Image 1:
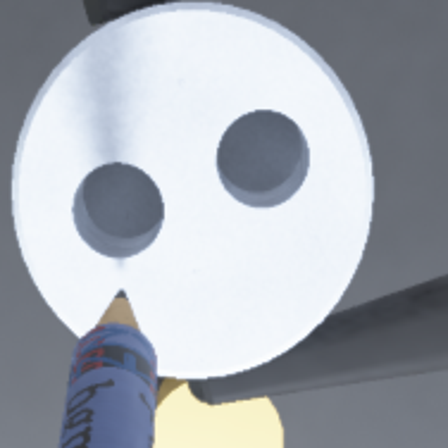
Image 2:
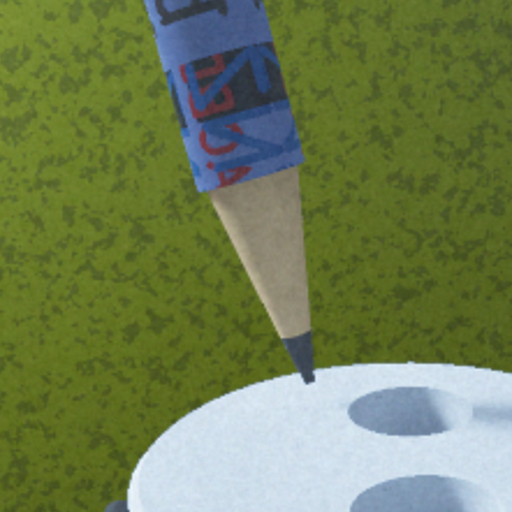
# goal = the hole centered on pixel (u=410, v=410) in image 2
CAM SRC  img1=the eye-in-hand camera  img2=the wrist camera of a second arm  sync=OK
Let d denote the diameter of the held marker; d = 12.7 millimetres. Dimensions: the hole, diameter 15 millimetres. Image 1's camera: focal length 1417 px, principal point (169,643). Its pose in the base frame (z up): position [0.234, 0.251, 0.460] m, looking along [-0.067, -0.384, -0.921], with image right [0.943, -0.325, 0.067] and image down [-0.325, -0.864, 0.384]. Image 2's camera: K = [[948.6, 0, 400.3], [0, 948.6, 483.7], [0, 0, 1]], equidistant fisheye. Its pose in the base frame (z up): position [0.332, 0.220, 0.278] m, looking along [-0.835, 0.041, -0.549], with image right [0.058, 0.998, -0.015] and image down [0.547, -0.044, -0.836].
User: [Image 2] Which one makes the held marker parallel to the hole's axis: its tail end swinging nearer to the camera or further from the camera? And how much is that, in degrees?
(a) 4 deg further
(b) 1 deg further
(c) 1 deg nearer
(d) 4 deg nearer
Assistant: d
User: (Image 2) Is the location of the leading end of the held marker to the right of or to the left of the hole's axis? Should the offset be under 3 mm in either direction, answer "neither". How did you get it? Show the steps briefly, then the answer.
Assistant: Leading end at (309,382), hole at (410,410)
Gap along the axis ≈ 2.6 mm
Pushed straight in, it lands at (311,402)
Its miss has a component of 99.0 px to the left
Scale that way ≈ 8.3 px/mm
Offset = 99.0 / 8.3 = 11.9 mm
=> Left
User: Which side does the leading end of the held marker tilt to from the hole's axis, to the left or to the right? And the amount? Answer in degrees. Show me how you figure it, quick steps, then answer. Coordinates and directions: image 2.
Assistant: Leading end at (309,382)
30 mm back along its center line: (242,141)
If it were straight, that would be at (298,134)
The difference has a component of 58.0 px to the left
At about 8.87 px/mm, that's 58.0 / 8.87 = 6.5 mm
Its tail end leans asin(6.5 / 30) = 13° that way, so its leading end points to the right
=> Right, 13 deg
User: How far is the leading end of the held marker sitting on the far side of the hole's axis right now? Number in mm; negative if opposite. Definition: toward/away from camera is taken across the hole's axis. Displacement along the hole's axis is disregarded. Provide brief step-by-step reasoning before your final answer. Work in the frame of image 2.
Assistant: Leading end at (309,382), hole at (410,410)
Gap along the axis ≈ 2.6 mm
Pushed straight in, it lands at (311,402)
Its miss has a component of 11.3 px further from the camera
Scale that way ≈ 3.26 px/mm
Offset = 11.3 / 3.26 = 3.5 mm
=> 3.5
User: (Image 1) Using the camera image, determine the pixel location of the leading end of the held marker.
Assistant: (121,292)
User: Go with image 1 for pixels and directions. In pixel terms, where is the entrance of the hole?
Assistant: (118,211)
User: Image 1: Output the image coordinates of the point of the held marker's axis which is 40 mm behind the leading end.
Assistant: (110,407)
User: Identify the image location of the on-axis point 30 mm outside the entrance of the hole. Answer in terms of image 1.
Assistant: (106,238)
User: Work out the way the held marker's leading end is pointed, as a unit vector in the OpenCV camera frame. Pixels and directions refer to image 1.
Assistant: [0.01, -0.60, 0.80]
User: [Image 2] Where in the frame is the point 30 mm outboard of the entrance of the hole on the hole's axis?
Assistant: (407,157)
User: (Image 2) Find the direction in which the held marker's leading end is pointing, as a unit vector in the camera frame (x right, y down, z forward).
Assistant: [0.23, 0.88, 0.41]
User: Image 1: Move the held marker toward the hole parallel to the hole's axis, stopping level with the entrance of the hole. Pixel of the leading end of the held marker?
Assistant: (122,289)
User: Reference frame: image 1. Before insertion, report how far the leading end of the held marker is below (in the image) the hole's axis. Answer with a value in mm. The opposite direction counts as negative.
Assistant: 12.4
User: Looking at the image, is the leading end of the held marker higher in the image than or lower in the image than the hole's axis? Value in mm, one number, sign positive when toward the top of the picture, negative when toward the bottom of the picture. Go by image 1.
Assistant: -12.4
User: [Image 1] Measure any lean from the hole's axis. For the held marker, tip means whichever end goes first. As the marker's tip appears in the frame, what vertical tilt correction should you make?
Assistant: Tip tilted down
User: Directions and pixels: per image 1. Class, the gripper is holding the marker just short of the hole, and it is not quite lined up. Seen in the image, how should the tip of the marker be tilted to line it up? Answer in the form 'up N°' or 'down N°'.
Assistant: down 13°
